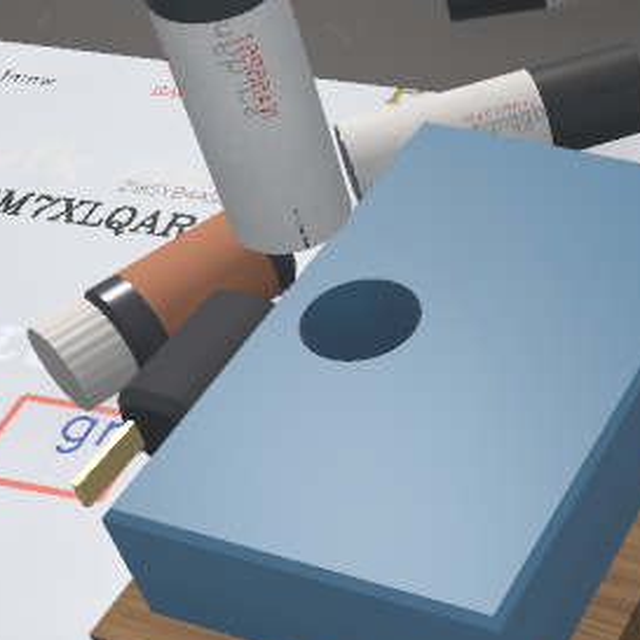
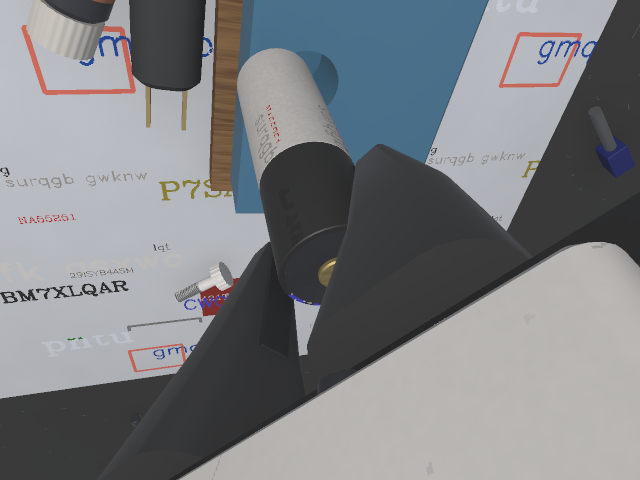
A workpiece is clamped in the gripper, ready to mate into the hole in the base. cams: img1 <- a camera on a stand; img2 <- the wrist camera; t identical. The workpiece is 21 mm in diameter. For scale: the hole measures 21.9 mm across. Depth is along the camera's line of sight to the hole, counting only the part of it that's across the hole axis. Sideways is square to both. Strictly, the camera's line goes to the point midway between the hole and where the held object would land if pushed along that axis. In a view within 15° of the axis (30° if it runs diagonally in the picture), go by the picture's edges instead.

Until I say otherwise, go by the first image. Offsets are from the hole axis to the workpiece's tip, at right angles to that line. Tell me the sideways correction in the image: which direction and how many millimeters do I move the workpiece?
Right, 6 mm
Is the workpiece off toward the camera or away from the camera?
away from the camera
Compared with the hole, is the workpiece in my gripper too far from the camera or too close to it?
It's too far from the camera.
